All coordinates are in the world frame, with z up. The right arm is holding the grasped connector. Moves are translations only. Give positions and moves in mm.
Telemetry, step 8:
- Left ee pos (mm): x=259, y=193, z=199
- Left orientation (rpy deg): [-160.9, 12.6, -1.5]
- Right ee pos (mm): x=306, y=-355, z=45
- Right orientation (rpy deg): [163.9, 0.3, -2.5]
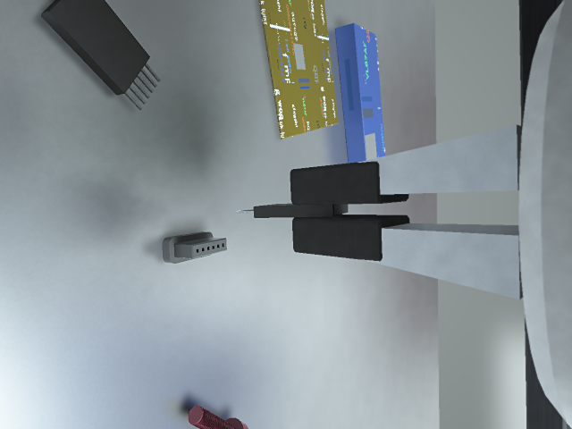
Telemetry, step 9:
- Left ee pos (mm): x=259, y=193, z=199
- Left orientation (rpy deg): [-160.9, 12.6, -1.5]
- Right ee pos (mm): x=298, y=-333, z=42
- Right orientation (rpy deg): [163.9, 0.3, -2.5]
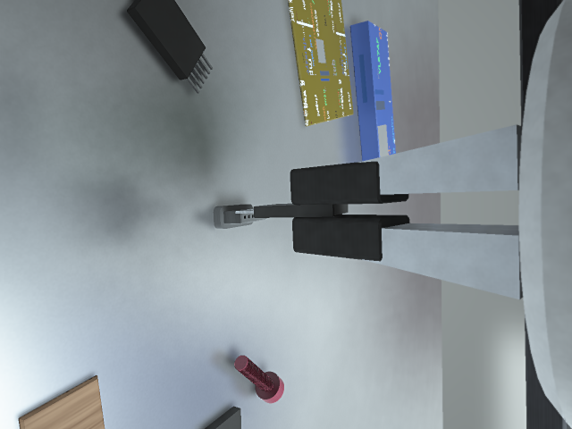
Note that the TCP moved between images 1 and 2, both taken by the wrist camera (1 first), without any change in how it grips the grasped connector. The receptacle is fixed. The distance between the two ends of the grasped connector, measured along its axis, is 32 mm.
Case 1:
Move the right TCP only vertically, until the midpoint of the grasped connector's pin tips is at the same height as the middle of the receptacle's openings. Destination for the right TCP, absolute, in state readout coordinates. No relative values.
x=298, y=-333, z=34

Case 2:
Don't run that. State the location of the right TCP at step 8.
x=306, y=-355, z=45
